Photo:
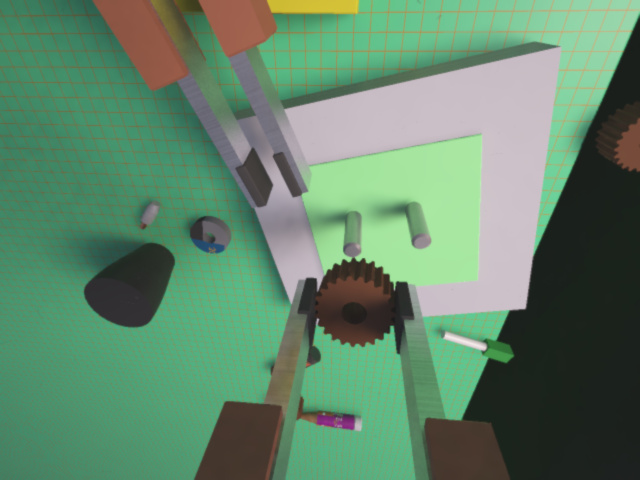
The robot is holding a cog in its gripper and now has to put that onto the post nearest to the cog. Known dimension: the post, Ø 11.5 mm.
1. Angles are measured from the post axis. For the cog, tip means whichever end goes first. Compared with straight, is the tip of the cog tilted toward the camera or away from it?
The tip is tilted 13° away from the camera.
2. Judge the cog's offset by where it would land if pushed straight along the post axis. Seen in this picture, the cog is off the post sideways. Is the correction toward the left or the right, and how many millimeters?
Toward the left, 3.6 mm
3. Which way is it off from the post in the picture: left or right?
Right
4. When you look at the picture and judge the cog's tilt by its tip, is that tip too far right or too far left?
The tip is too far right.
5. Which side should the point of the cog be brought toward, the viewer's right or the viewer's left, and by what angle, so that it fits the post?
The viewer's left, 4°
